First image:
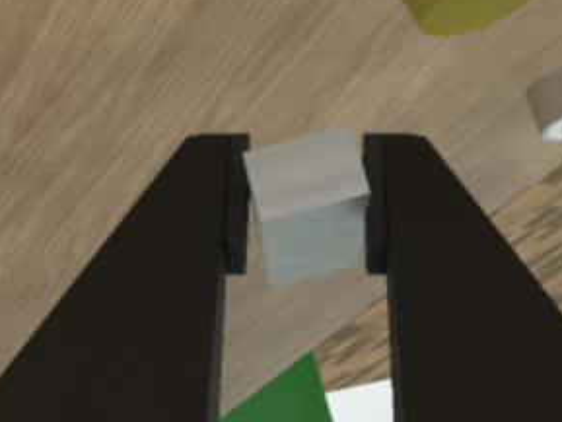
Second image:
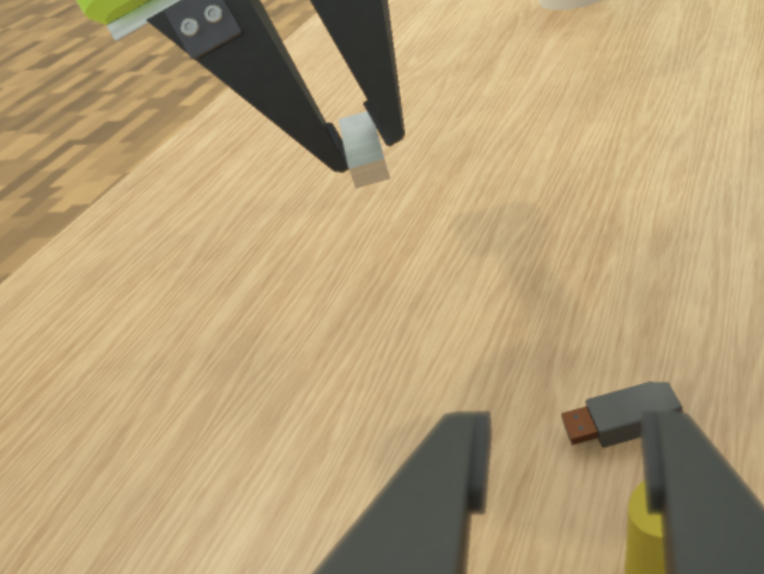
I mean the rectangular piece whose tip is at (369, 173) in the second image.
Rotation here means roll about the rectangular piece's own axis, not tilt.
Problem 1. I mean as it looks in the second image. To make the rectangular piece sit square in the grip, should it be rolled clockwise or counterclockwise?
Counterclockwise
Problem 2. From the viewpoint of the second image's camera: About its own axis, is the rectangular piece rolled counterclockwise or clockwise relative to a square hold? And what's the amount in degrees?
14.6° clockwise
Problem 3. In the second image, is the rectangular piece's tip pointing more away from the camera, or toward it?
Toward
